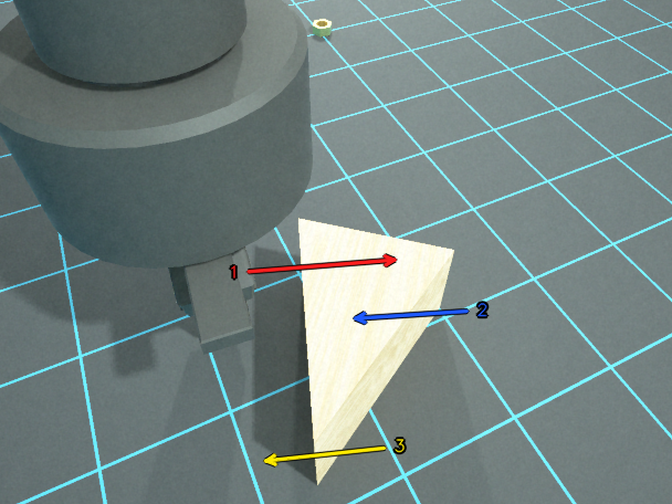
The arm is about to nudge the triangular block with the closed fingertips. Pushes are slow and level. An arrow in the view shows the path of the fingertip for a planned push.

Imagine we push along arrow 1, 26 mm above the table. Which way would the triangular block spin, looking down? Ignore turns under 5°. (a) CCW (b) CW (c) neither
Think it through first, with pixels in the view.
The push goes from [248, 271] to [394, 259].
In the view, it goes mostly right.
The center of mass is at [356, 320]. Projected to the push's height, it's at [356, 312].
The push's line passes above the center of mass.
Pushing right, above the center of mass, turns it clockwise.
Answer: b
